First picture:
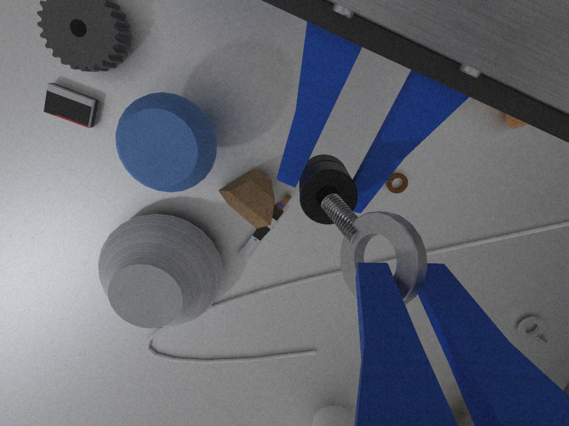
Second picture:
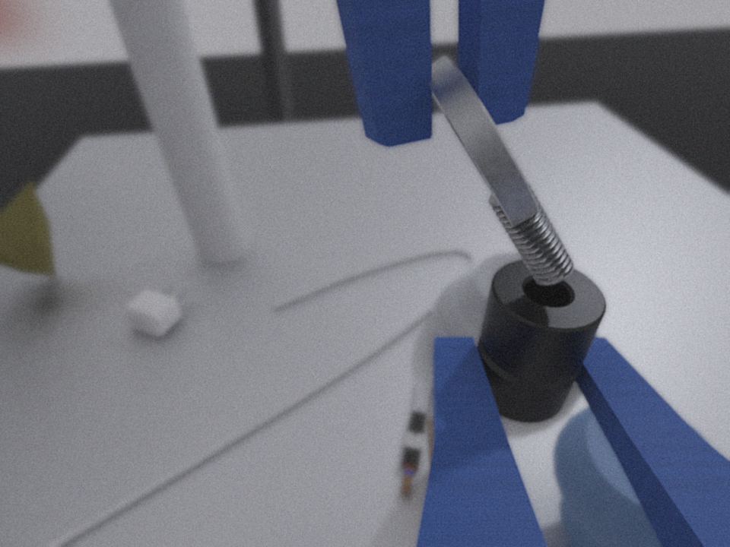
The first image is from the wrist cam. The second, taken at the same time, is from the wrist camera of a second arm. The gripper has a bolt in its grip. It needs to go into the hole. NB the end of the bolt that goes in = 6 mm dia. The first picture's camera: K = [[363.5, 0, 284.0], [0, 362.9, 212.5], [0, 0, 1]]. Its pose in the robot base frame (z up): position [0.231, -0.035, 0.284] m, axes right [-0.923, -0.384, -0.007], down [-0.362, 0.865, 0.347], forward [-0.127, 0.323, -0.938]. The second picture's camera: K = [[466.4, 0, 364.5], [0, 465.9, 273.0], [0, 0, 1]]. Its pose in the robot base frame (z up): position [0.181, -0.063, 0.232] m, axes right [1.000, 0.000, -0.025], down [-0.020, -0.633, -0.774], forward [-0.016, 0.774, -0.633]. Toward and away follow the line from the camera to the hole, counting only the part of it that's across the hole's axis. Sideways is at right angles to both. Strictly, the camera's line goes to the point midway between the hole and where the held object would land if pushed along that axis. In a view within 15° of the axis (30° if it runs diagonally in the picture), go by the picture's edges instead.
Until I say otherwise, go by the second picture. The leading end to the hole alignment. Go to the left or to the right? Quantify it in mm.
left, 0.1 mm

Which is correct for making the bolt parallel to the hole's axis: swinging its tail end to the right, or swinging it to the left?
right

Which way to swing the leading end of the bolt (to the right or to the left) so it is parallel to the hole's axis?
left
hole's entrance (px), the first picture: (328, 198)
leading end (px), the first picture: (329, 201)
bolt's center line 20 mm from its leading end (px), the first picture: (372, 251)
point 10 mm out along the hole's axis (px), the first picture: (331, 209)
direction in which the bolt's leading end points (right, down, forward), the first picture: [-0.44, -0.64, 0.63]
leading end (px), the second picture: (554, 272)
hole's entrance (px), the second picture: (548, 290)
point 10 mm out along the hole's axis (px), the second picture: (566, 235)
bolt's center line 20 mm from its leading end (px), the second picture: (489, 160)
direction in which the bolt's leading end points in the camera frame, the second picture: [0.58, 0.73, 0.37]
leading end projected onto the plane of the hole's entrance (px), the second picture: (548, 290)
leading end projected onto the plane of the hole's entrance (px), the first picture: (328, 197)
